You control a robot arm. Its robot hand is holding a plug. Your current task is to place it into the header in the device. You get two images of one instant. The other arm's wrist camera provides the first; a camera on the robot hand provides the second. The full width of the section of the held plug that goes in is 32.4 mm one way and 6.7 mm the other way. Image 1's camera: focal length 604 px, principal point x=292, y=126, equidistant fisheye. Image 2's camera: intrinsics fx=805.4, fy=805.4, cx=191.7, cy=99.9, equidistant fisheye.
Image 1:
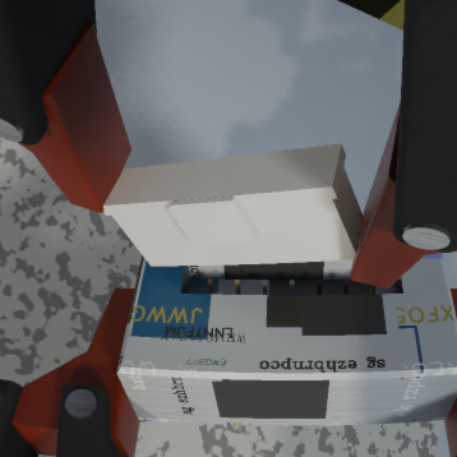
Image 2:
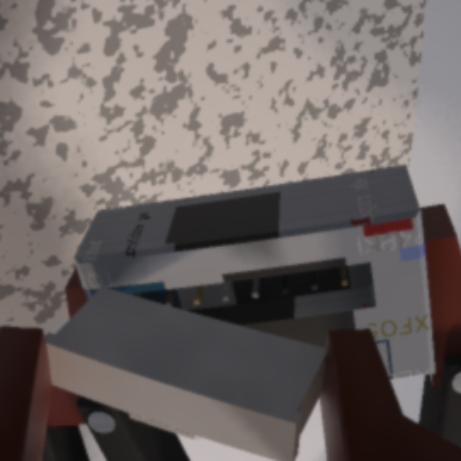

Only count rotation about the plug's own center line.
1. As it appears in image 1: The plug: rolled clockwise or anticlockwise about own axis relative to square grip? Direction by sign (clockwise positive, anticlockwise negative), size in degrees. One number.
-2
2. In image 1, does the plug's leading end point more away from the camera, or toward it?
Away
